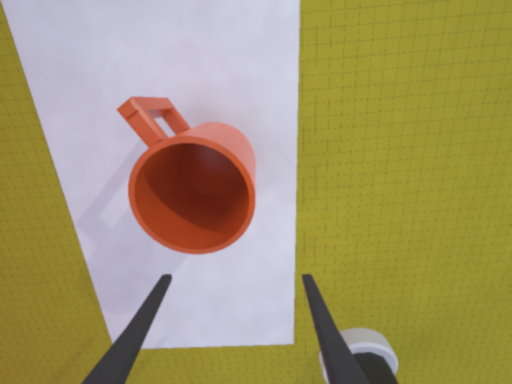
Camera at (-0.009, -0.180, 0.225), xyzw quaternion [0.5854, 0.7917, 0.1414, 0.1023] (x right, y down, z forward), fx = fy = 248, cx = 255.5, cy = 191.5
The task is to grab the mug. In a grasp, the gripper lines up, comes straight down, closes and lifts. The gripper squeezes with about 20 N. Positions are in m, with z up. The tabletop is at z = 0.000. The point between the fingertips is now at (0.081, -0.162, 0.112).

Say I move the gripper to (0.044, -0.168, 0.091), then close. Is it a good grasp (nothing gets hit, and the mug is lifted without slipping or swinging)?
Yes

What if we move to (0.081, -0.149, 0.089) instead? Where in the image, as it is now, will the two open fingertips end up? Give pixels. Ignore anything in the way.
(204, 258) and (315, 258)

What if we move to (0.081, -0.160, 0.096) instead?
(183, 260) and (300, 260)

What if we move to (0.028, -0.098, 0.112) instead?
(315, 224) and (456, 224)

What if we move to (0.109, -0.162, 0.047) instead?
(190, 250) and (276, 250)

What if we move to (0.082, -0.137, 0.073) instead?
(223, 250) and (324, 250)

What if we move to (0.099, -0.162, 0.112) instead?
(166, 301) and (290, 301)

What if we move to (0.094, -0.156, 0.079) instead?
(192, 261) and (294, 261)

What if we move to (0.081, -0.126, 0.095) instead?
(237, 272) and (350, 272)
